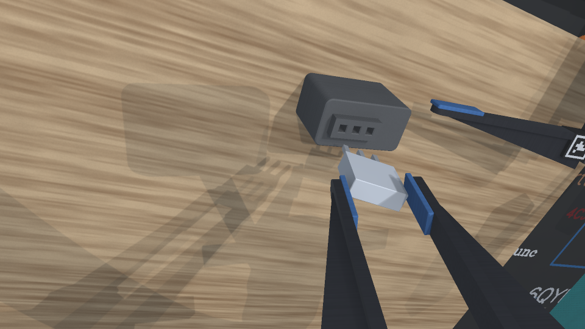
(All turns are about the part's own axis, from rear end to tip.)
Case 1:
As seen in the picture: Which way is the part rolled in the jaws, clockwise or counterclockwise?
Clockwise
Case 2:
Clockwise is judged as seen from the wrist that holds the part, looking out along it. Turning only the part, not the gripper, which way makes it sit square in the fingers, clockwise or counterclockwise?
Counterclockwise
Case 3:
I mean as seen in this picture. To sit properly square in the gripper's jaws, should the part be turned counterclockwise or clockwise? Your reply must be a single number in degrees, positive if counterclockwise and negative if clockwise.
21
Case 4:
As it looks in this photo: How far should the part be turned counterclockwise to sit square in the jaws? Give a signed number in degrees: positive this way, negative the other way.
21
